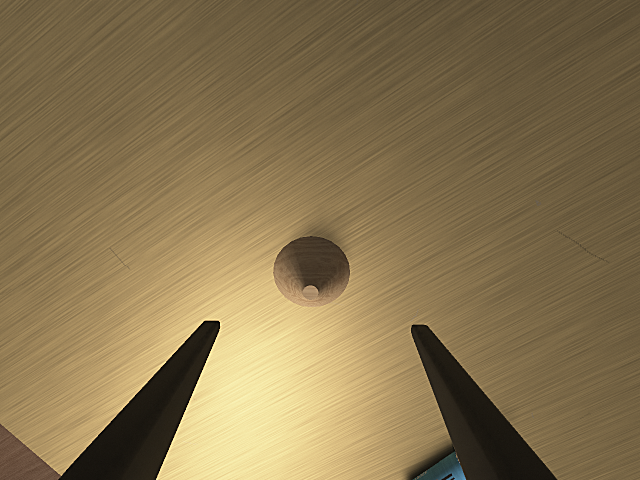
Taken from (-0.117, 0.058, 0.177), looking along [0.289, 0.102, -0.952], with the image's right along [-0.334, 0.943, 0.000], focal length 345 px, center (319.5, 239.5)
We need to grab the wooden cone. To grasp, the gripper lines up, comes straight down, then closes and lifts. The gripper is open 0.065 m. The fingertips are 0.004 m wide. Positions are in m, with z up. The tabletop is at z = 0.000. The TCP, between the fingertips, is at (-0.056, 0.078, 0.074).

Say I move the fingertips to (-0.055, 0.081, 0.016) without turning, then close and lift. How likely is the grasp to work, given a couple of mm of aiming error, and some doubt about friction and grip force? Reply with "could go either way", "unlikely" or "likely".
unlikely

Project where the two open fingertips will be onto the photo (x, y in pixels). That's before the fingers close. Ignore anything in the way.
(256, 266) and (385, 269)

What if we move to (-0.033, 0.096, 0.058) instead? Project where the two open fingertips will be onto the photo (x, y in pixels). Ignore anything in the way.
(258, 363) and (417, 366)

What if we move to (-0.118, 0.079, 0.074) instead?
(276, 148) and (501, 153)

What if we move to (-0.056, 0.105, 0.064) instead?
(297, 331) and (469, 334)

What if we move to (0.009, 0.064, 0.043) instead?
(175, 395) and (312, 398)

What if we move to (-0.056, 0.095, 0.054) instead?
(274, 310) and (437, 313)

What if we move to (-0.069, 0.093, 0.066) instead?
(277, 295) and (459, 298)

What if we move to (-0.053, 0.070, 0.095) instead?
(168, 369) and (399, 373)
